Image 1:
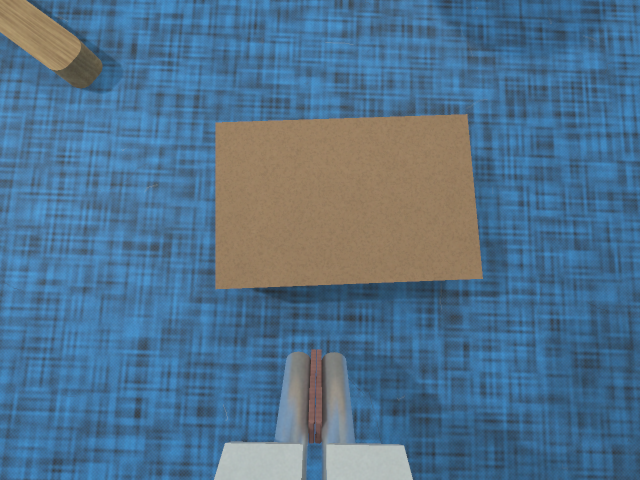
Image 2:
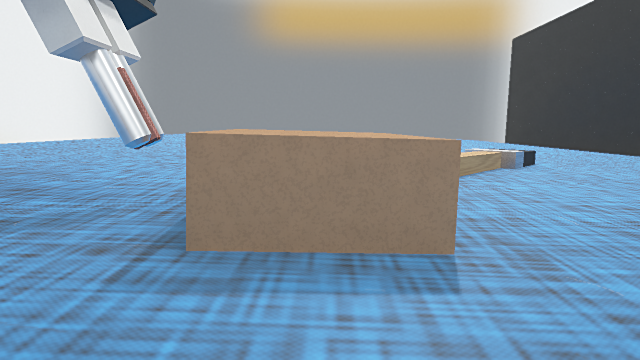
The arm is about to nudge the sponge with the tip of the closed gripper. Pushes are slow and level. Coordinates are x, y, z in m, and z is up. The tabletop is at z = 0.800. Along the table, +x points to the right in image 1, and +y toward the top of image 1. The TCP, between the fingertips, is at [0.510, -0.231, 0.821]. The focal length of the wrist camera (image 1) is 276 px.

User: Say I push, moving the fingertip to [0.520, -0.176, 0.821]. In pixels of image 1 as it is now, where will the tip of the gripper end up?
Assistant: [344, 207]

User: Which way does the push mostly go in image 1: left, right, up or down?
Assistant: up

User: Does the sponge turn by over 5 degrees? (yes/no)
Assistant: no

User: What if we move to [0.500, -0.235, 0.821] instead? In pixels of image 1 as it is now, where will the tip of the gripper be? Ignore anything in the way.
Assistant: [290, 369]

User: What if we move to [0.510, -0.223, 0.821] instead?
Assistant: [316, 333]

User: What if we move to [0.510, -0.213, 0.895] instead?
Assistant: [311, 407]

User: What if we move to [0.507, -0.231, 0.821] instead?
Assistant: [307, 358]
